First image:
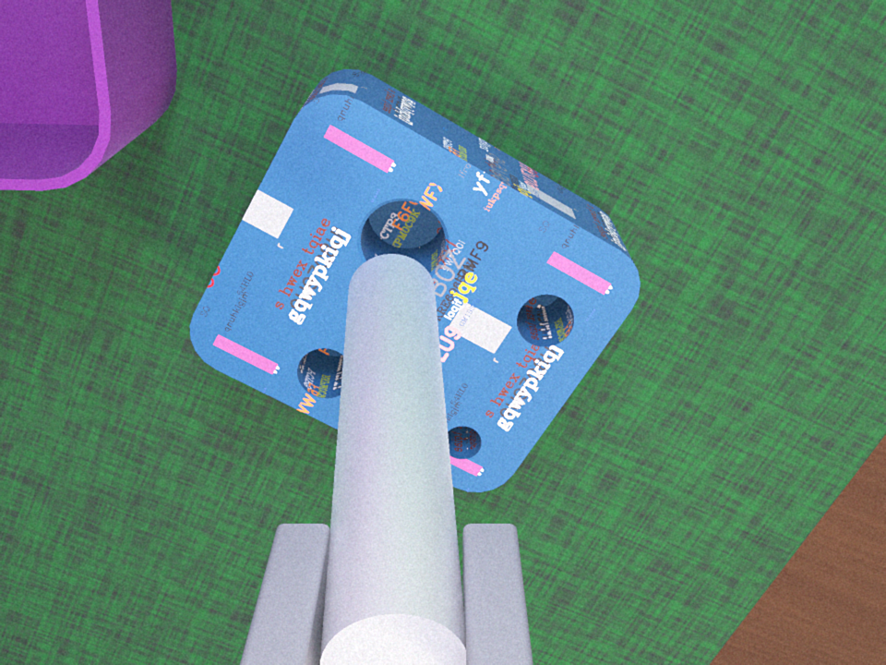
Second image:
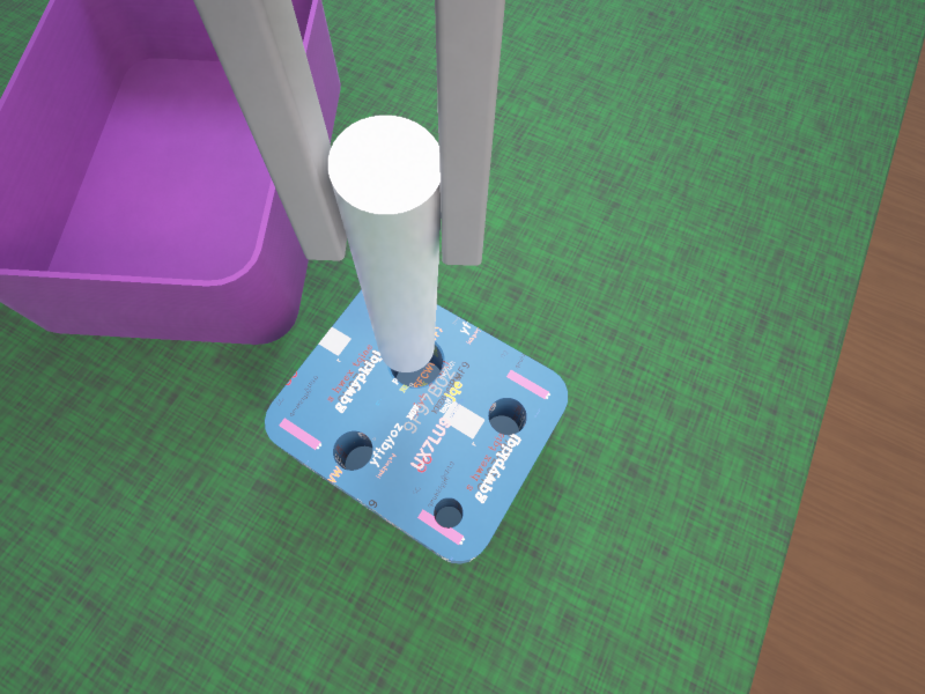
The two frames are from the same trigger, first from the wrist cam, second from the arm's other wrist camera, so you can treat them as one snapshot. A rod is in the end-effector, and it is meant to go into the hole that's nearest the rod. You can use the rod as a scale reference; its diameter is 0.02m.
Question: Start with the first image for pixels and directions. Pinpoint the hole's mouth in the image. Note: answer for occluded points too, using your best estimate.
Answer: (402, 242)

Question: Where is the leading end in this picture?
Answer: (391, 293)

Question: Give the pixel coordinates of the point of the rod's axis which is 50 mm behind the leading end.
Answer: (392, 417)

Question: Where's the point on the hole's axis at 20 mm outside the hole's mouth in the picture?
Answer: (399, 271)

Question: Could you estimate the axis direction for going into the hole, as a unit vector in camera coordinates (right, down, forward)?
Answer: [0.00, -0.41, 0.91]

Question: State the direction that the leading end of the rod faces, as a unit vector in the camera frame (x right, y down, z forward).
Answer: [-0.05, -0.50, 0.87]

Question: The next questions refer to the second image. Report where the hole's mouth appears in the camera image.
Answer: (416, 361)

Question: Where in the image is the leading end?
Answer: (406, 345)

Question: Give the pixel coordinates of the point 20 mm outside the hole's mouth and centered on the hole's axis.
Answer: (412, 341)

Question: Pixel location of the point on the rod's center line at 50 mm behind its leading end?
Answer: (400, 292)

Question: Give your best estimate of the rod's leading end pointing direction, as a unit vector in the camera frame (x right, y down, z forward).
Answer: [-0.06, 0.29, 0.95]

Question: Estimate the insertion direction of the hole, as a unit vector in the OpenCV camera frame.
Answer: [-0.02, 0.38, 0.92]

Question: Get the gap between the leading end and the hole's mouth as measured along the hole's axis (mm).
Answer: 24.7 mm

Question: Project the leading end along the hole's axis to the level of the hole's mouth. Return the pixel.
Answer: (411, 369)

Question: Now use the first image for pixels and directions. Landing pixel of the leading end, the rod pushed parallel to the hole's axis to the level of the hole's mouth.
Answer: (396, 256)

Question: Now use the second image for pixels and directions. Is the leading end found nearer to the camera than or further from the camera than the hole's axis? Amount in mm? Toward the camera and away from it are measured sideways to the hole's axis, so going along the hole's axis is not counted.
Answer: Nearer, 3.2 mm

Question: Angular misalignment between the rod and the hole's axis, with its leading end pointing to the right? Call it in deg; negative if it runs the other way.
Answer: -1.5

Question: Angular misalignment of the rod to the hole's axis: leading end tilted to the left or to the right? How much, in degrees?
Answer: Left, 1.5°

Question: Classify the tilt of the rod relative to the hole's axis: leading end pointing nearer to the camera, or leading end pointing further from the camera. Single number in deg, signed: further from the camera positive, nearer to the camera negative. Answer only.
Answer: 6.1

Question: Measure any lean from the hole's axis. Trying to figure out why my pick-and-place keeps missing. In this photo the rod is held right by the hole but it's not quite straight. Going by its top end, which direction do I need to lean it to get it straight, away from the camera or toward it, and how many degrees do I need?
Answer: Away from the camera, 6.1°
